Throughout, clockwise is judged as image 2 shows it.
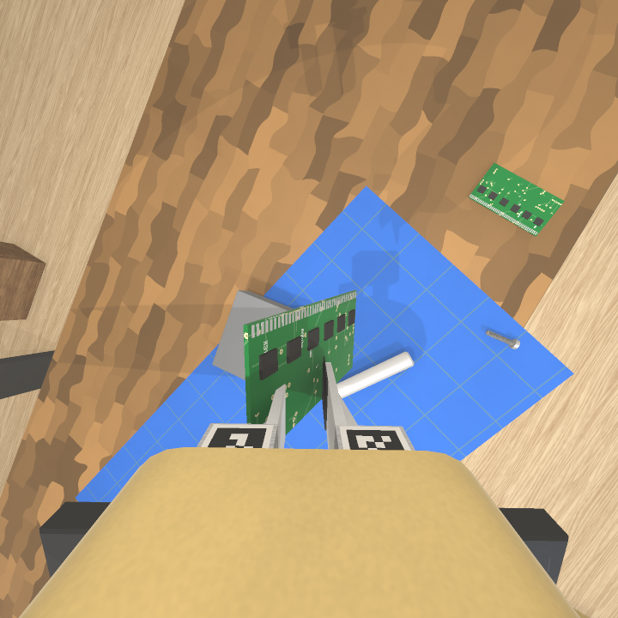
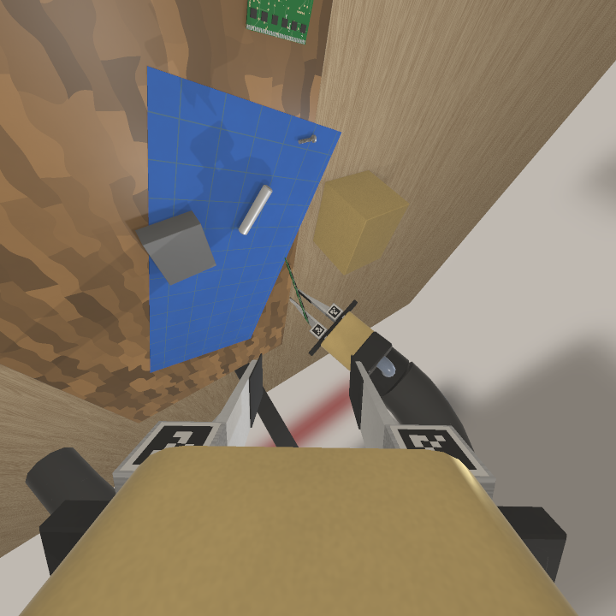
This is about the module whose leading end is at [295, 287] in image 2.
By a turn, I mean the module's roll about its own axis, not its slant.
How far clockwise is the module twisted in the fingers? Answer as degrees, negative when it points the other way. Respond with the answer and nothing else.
30

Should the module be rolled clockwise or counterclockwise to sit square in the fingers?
Counterclockwise
